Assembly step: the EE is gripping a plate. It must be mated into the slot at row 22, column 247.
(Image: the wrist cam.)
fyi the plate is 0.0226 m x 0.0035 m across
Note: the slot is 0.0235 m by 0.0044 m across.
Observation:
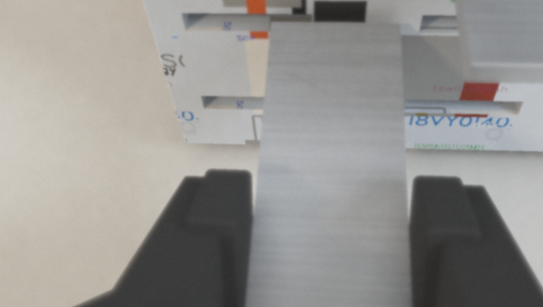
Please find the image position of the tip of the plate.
x=334, y=28
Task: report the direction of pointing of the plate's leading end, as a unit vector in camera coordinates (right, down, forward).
[0.06, -0.87, 0.49]
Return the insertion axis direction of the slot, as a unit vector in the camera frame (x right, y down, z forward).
[0.06, -0.83, 0.56]
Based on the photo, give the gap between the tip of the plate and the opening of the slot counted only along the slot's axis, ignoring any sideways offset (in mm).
1.6 mm
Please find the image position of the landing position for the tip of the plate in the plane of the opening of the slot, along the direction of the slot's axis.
x=335, y=21
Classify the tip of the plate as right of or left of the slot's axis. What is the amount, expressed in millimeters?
right, 15.7 mm
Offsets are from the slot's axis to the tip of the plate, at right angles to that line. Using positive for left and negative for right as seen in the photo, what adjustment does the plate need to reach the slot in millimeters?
+15.7 mm
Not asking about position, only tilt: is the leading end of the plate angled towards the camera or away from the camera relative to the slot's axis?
towards
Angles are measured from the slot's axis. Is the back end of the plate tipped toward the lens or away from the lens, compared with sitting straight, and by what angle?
Away from the lens, 4°
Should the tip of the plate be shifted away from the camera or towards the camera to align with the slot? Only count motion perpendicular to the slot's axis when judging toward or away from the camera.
away
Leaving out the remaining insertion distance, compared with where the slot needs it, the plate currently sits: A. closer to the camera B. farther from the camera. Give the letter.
A
